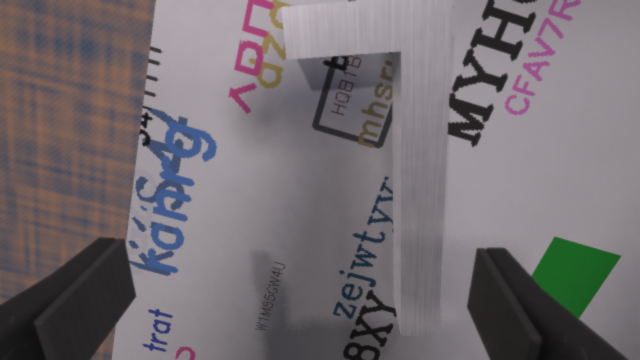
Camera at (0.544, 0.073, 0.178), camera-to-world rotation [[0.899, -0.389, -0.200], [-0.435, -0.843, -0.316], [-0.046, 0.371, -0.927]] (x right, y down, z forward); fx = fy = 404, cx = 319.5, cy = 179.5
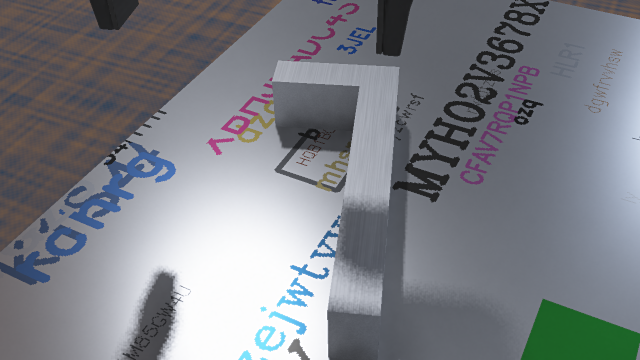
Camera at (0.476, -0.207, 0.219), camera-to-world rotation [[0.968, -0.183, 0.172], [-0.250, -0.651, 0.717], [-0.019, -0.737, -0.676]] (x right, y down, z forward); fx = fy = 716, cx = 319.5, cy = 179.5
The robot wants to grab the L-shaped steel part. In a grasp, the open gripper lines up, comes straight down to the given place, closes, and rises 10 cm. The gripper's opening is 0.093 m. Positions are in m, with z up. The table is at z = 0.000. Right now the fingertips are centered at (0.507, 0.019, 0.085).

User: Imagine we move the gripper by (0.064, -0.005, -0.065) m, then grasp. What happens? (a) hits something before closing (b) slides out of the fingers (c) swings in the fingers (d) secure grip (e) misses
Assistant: d

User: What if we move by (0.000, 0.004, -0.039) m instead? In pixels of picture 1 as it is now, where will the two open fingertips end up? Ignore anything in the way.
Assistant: (176, 197) and (434, 203)
